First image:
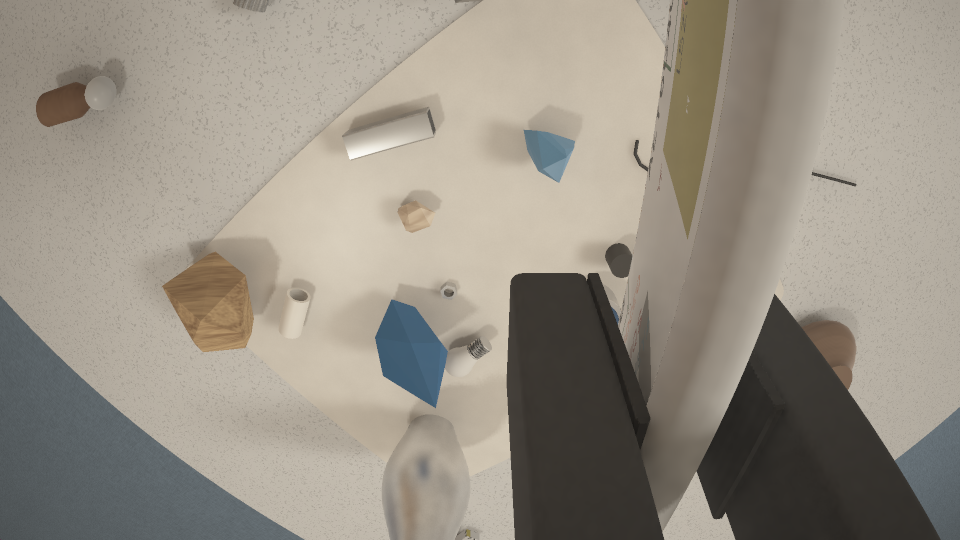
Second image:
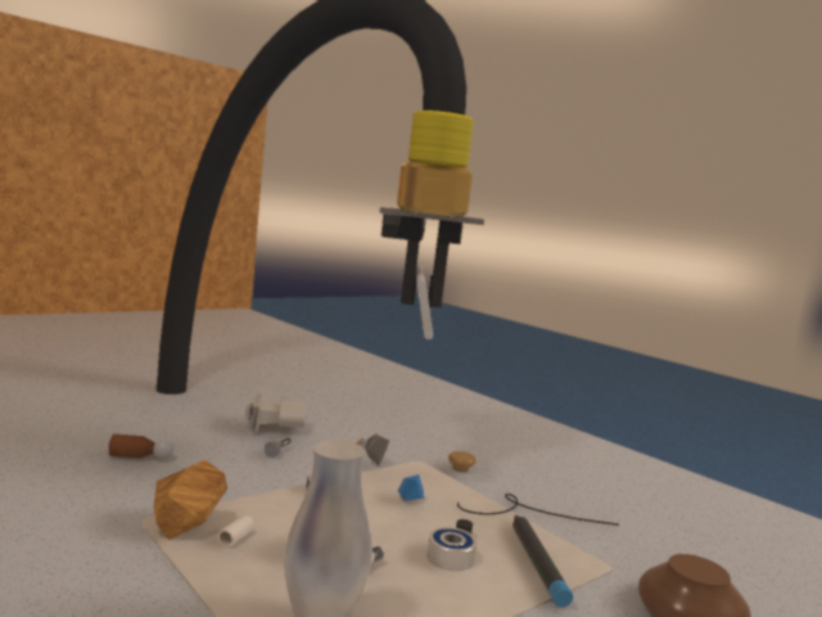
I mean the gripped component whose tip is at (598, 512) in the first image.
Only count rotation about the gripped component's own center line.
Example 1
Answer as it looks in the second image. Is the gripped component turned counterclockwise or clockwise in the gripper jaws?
Counterclockwise

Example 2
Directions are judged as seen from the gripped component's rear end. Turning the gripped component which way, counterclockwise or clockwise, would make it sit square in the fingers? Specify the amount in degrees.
15° counterclockwise

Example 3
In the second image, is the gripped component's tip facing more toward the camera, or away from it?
Toward

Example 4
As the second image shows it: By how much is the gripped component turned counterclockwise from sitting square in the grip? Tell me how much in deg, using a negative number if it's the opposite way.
15

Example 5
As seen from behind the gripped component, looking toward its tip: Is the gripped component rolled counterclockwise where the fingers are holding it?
No
